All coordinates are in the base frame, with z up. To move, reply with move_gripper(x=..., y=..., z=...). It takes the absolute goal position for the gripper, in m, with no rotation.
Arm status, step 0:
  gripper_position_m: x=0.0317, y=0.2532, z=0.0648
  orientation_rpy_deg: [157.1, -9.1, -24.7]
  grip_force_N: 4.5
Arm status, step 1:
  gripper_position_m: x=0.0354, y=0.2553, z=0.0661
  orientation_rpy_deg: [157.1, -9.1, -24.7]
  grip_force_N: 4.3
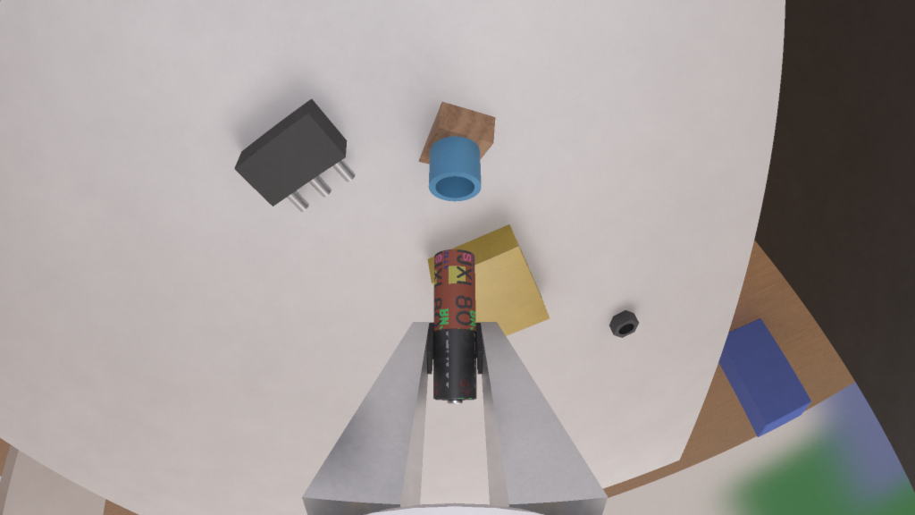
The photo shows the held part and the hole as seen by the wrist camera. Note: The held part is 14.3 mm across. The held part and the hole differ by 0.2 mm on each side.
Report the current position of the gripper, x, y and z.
x=0.0354, y=0.2553, z=0.0661
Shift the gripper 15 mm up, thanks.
move_gripper(x=0.0354, y=0.2553, z=0.0811)
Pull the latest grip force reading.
4.3 N
